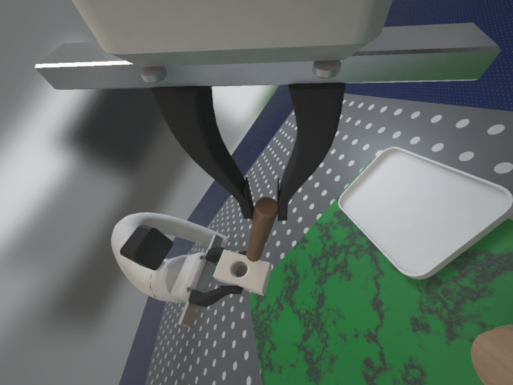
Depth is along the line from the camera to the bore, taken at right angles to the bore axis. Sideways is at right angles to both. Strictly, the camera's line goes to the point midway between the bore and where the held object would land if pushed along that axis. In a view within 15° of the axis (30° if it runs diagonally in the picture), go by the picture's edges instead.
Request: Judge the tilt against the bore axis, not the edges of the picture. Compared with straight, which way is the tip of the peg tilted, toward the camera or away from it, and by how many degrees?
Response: Away from the camera, 6°
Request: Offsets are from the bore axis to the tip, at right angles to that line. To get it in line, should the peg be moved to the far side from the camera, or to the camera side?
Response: To the camera side, 3.4 mm.
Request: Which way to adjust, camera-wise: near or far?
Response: Near.
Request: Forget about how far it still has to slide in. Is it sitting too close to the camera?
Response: No
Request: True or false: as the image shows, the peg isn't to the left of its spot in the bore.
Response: True
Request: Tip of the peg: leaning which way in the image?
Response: Left
